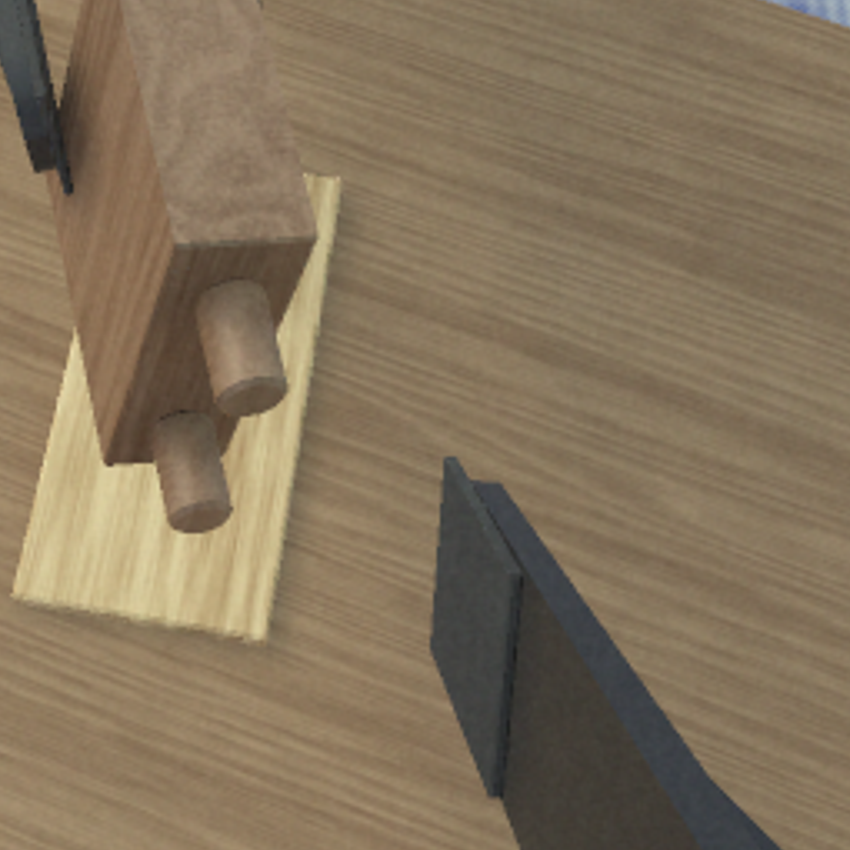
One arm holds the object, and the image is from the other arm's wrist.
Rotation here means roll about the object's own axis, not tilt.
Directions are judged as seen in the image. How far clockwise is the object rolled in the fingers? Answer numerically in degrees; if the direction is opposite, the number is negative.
18
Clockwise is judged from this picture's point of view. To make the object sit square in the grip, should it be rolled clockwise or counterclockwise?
counterclockwise
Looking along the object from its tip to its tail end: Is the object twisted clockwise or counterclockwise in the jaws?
clockwise
